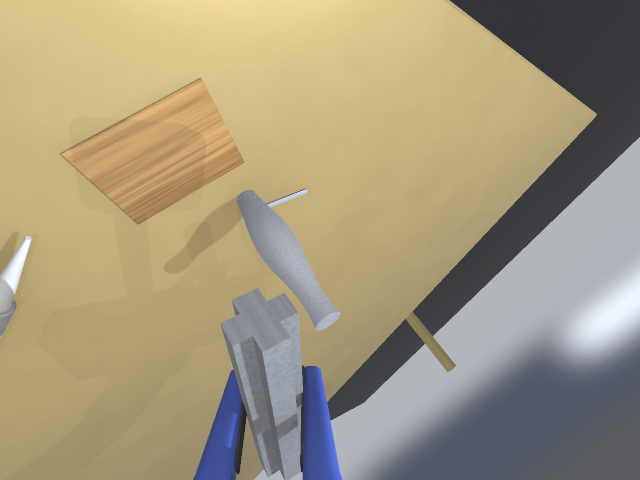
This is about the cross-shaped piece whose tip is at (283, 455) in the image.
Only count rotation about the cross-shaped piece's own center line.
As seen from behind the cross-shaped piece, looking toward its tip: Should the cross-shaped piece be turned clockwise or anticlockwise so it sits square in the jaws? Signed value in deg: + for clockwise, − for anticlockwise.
31

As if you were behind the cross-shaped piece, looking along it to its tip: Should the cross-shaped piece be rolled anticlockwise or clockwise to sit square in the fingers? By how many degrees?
31° clockwise
